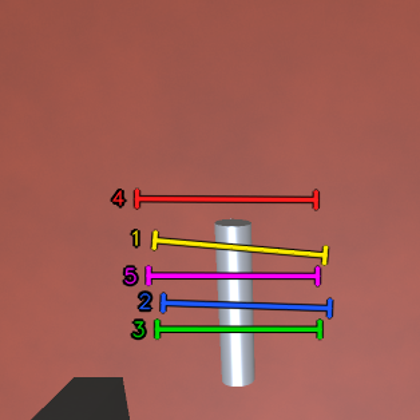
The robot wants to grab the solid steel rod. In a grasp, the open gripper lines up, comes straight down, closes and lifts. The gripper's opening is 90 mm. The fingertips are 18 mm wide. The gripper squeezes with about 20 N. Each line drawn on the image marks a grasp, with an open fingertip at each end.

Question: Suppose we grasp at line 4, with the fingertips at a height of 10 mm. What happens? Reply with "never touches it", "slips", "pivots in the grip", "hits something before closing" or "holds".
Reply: never touches it
